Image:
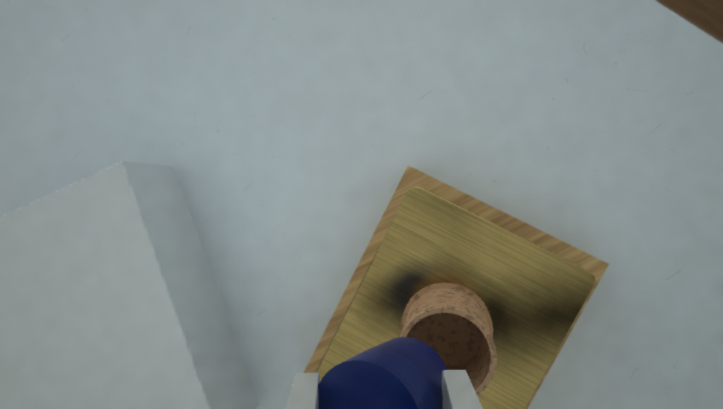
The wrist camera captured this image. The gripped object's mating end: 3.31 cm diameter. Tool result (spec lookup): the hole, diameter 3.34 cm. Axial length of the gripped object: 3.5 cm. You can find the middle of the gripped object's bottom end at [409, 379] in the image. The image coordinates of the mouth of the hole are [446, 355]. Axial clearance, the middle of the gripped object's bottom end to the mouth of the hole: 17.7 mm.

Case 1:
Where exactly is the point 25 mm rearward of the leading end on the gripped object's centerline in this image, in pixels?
[379, 407]
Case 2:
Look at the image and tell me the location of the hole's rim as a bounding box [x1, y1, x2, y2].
[403, 313, 490, 398]
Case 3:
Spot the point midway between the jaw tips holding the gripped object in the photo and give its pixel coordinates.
[380, 399]
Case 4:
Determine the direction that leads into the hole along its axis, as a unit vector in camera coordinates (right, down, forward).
[0.18, -0.02, 0.98]
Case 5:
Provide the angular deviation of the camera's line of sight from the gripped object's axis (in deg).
29°
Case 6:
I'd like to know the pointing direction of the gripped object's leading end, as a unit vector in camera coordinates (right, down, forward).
[0.45, -0.01, 0.89]
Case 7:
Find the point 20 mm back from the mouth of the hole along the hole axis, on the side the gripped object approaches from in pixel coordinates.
[445, 375]
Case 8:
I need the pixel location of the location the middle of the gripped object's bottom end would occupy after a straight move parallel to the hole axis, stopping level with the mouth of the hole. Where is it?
[412, 361]
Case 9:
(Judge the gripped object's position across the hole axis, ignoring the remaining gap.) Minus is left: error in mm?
-12 mm
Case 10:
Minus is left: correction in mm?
12 mm
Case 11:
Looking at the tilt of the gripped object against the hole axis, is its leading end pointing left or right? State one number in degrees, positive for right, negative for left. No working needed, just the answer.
16
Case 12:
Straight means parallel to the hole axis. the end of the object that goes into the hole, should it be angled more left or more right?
left
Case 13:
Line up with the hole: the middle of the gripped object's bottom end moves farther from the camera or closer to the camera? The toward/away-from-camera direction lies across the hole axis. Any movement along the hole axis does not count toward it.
Closer
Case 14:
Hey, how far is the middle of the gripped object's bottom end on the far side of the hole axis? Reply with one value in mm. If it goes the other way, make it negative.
5
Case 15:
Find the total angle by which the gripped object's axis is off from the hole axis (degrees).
16°
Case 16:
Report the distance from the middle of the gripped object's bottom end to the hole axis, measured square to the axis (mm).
13 mm
